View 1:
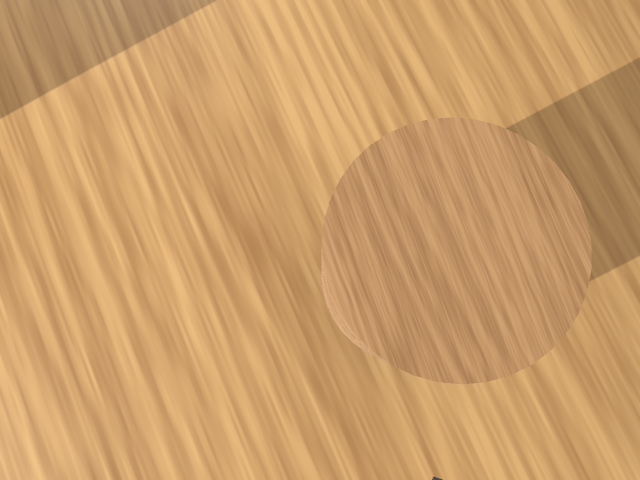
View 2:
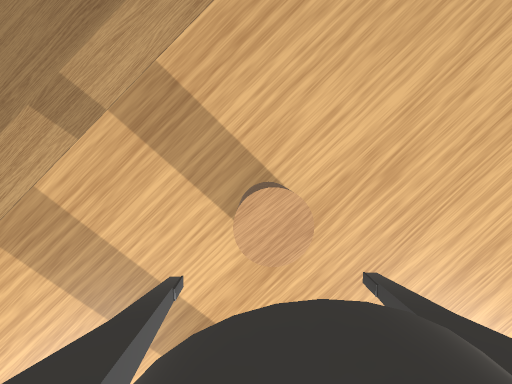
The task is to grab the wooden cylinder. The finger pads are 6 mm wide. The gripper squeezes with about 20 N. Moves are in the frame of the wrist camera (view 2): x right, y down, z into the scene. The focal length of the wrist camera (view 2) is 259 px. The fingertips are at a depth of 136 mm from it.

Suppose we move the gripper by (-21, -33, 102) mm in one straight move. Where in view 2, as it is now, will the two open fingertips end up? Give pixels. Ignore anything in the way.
(191, 206) and (294, 204)

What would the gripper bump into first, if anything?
The wooden cylinder

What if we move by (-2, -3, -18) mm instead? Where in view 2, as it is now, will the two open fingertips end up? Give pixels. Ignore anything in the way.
(167, 287) and (374, 283)

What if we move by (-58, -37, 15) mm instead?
(91, 208) and (253, 205)

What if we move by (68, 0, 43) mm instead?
(299, 259) and (434, 256)
